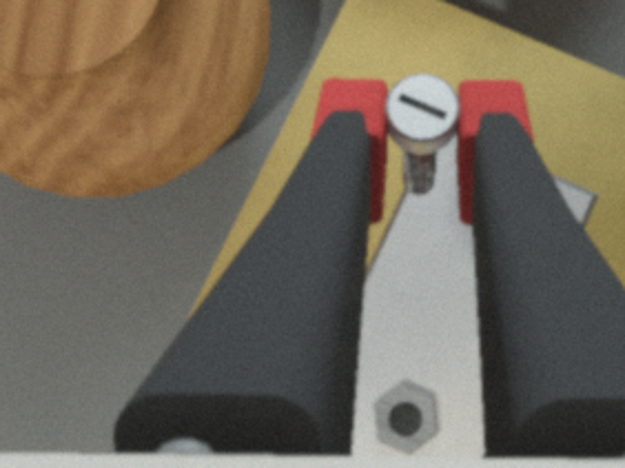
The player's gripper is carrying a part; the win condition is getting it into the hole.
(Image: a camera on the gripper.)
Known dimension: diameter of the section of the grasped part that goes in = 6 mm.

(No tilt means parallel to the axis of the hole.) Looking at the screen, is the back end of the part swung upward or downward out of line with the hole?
upward
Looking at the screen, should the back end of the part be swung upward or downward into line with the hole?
downward
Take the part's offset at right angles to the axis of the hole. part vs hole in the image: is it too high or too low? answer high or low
high
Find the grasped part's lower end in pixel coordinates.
(418, 180)
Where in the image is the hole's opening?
(405, 418)
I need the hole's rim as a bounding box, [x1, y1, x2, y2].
[388, 401, 422, 436]
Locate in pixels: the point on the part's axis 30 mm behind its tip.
(422, 117)
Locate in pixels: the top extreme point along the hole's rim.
(405, 401)
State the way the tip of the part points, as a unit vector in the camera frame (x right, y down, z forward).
[-0.02, 0.36, 0.93]
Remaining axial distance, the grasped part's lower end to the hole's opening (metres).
Hard to tell when looking along the axis: roughly 0.033 to 0.059 m. A look from the side would settle it.
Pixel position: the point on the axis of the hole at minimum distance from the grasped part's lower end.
(402, 413)
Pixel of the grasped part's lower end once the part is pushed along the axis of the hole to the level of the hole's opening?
(418, 225)
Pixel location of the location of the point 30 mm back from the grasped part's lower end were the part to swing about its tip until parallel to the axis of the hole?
(418, 138)
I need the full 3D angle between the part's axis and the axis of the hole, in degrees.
7°
